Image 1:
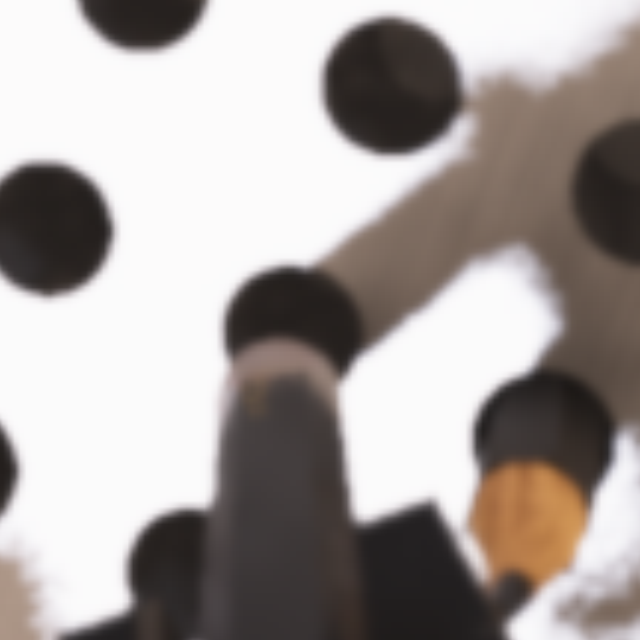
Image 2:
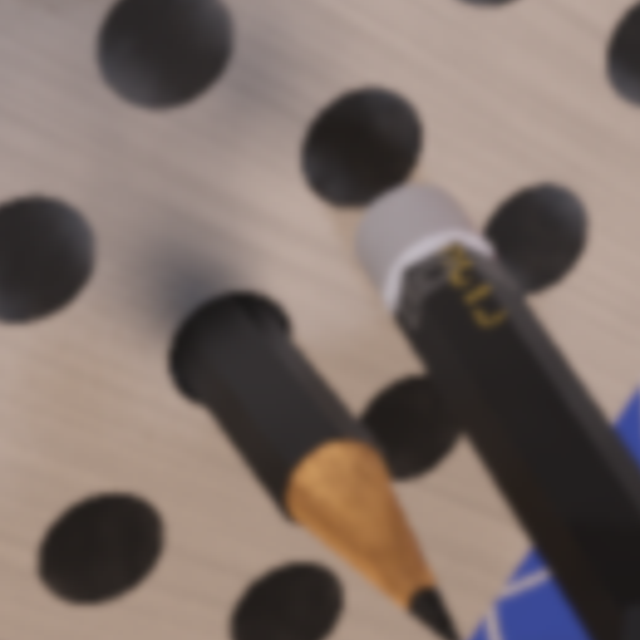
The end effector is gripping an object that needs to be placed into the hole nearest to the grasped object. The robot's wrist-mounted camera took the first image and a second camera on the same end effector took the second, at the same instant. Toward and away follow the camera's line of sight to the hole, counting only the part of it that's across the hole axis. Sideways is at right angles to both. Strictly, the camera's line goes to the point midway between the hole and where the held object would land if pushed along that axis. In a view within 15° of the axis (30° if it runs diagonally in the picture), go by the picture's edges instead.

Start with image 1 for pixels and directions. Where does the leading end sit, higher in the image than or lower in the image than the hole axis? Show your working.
Leading end at (278, 401), hole at (290, 334)
Gap along the axis ≈ 13.1 mm
Pushed straight in, it lands at (304, 362)
Its miss has a component of 27.7 px down in the image
Scale that way ≈ 13.76 px/mm
Offset = 27.7 / 13.76 = 2.0 mm
=> lower

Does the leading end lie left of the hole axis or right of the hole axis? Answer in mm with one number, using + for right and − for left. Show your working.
Leading end at (278, 401), hole at (290, 334)
Gap along the axis ≈ 13.1 mm
Pushed straight in, it lands at (304, 362)
Its miss has a component of 13.7 px right
Scale that way ≈ 13.78 px/mm
Offset = 13.7 / 13.78 = 1.0 mm
=> 1.0

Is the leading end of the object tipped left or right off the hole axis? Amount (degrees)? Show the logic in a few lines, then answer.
Leading end at (278, 401)
30 mm back along its center line: (282, 529)
If it were straight, that would be at (203, 515)
The difference has a component of 77.4 px right
At about 17.66 px/mm, that's 77.4 / 17.66 = 4.4 mm
Its rear end leans asin(4.4 / 30) = 8° that way, so its leading end points left
=> left, 8 degrees
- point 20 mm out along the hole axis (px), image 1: (248, 392)
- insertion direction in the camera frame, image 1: [0.18, -0.05, 0.98]
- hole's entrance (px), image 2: (362, 148)
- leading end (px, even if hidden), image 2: (404, 226)
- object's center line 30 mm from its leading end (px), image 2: (567, 476)
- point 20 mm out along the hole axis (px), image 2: (471, 254)
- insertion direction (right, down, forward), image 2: [-0.49, -0.38, 0.78]
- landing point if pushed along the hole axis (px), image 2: (337, 158)

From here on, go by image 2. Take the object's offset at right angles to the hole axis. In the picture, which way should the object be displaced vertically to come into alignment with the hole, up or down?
Up
